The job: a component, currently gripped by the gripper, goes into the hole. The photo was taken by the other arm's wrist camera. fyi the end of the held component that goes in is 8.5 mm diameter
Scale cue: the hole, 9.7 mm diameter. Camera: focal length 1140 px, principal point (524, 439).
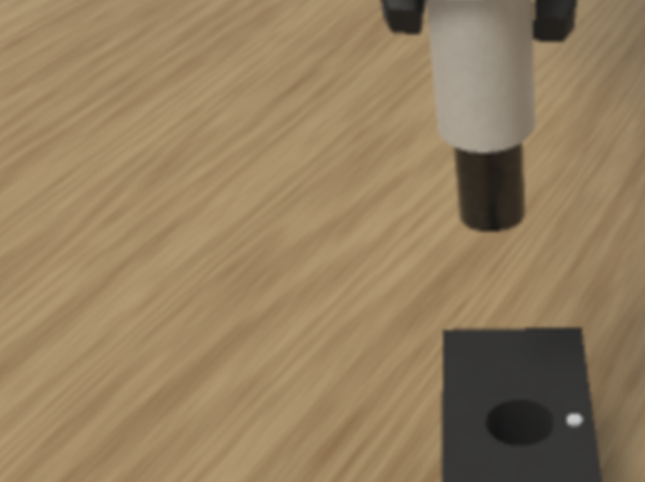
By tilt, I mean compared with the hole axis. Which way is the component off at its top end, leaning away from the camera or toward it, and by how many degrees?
Away from the camera, 4.2°
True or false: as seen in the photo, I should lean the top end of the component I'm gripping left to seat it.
False
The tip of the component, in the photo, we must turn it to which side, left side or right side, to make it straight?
left
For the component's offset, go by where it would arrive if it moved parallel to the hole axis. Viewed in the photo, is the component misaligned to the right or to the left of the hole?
Left
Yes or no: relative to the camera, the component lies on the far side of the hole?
Yes
